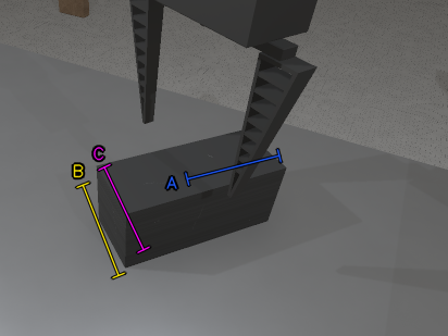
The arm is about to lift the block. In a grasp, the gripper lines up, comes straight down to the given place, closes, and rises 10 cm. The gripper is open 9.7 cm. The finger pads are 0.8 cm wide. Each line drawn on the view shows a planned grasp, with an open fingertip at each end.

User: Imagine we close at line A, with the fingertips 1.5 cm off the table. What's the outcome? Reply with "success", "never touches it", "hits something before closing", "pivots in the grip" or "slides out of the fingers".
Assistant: hits something before closing
